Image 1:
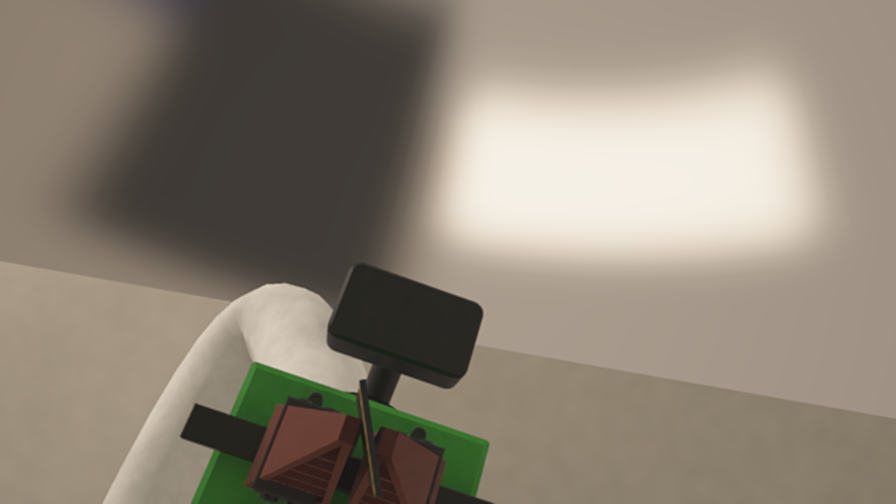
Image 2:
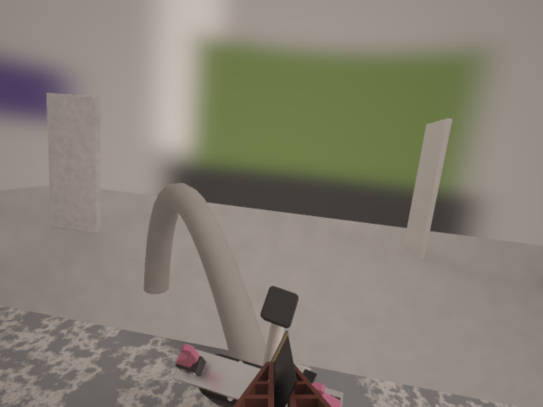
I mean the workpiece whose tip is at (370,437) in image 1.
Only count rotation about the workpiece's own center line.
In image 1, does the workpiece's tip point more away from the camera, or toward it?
Toward
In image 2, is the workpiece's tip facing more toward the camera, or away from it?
Away
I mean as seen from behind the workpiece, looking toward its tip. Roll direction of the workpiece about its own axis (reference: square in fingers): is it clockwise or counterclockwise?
Clockwise
